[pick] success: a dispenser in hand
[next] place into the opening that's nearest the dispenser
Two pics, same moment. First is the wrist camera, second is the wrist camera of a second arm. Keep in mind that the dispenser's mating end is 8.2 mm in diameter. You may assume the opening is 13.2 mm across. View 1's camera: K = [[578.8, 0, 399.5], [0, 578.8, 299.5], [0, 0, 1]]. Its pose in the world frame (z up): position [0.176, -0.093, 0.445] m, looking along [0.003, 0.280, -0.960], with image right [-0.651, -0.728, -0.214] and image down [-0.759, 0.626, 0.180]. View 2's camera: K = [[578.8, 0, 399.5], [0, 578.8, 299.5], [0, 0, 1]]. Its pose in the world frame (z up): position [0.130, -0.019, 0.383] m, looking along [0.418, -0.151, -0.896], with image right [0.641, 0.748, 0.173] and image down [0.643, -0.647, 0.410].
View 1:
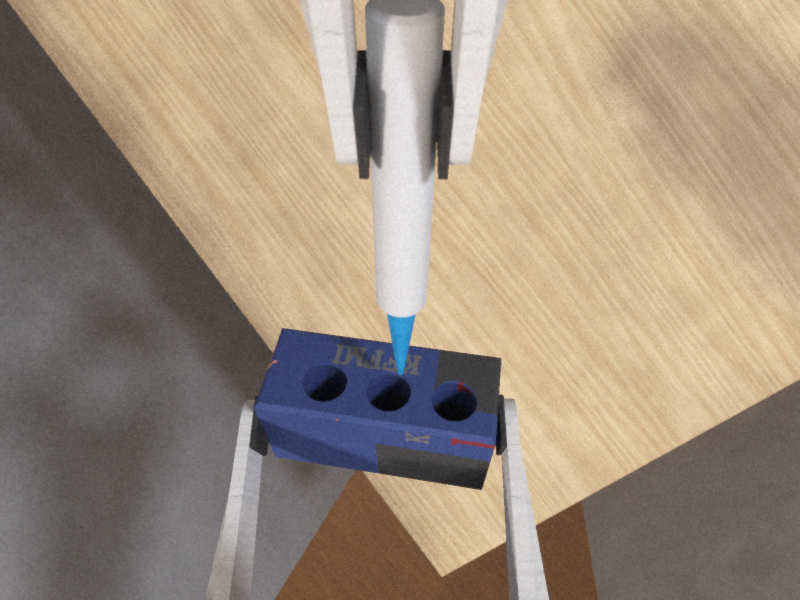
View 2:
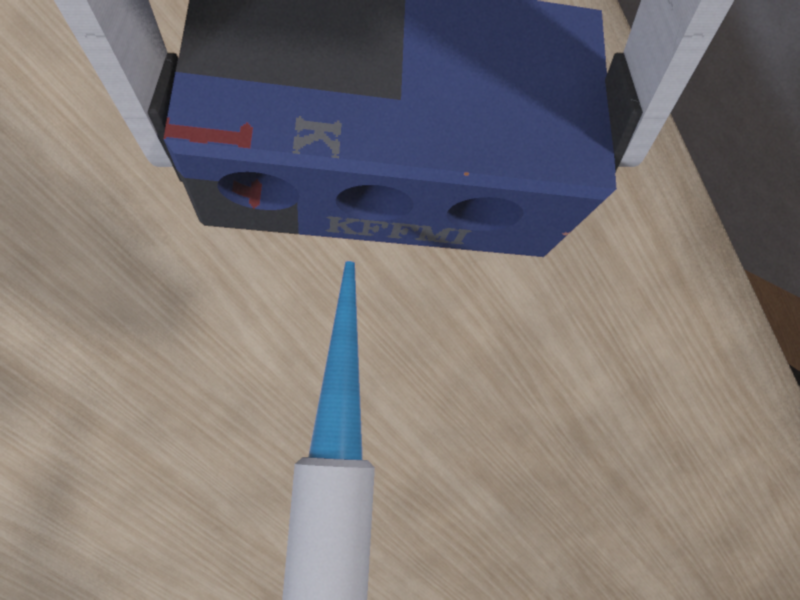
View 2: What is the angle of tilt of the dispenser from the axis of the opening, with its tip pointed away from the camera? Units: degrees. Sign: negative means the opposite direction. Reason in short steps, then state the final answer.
If it were straight, the dispenser would be seen about 69° from end-on
It's seen about 72° from end-on
Its rear end leans 72 - 69 = 3° farther from the camera, so its tip points closer to the camera
Answer: -3
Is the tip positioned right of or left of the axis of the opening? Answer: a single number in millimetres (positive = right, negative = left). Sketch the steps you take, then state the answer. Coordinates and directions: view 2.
Tip at (350, 262), opening at (374, 203)
Gap along the axis ≈ 10.8 mm
Pushed straight in, it lands at (354, 203)
Its miss has a component of 20.6 px left
Scale that way ≈ 5.91 px/mm
Offset = 20.6 / 5.91 = 3.5 mm
Answer: -3.5
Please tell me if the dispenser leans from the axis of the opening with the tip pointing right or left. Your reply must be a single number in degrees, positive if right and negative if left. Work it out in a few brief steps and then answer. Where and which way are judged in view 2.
Tip at (350, 262)
30 mm back along its center line: (336, 451)
If it were straight, that would be at (337, 450)
The difference has a component of 1.5 px left
At about 6.69 px/mm, that's 1.5 / 6.69 = 0.2 mm
Its rear end leans asin(0.2 / 30) = 0° that way
Answer: 0
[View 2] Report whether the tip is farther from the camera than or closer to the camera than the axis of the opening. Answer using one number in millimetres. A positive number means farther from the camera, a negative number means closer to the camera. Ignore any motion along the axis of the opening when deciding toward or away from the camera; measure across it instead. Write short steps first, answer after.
View 2: tip at (350, 262), opening at (374, 203)
View 1: tip at (400, 372), opening at (388, 391)
Let g be the gap along the axis, d the offset away from view 2's camera, and s the offset to the right in view 2
s ≈ -3.5 mm
In view 2 it looks 9.8 mm out along the axis: 0.89 g + 0.45 d + 0.01 s = 9.8
In view 1 it looks 5.1 mm out along the axis: 0.48 g + 0.87 d + 0.14 s = 5.1
Solving: g = 10.8 mm, d = 0.5 mm
Answer: 0.5
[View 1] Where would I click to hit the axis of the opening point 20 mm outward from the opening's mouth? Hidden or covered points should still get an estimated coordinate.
(387, 354)
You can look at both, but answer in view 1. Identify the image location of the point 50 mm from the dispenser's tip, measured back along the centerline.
(402, 242)
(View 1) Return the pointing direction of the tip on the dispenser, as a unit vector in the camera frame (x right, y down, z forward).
[-0.01, 0.65, 0.76]
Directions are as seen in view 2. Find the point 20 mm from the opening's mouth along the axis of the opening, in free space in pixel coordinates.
(368, 317)
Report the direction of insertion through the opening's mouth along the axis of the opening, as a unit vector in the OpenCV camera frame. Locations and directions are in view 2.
[0.04, -0.95, 0.30]
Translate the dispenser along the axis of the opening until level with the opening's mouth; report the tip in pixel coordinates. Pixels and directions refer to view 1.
(400, 390)
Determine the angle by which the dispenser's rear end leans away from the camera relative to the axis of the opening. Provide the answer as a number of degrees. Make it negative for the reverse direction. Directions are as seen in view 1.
3
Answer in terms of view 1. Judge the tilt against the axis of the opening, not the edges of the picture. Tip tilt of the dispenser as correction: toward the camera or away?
As correction, the tip should be tilted 3° away from the camera.
